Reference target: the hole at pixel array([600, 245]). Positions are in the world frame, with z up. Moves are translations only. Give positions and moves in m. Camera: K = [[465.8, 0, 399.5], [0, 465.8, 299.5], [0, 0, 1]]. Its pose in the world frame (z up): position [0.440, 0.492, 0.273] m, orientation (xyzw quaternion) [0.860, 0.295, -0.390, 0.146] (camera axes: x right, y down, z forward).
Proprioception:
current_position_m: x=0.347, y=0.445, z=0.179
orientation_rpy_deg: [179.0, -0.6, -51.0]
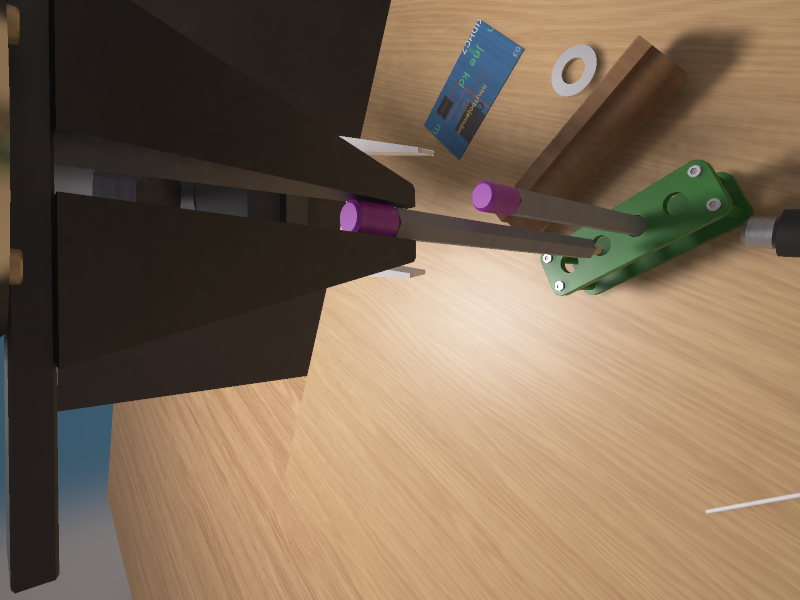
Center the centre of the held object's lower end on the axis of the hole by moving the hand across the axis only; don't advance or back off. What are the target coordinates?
x=0.339, y=0.444, z=0.179
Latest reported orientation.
[179.0, -0.6, -51.0]
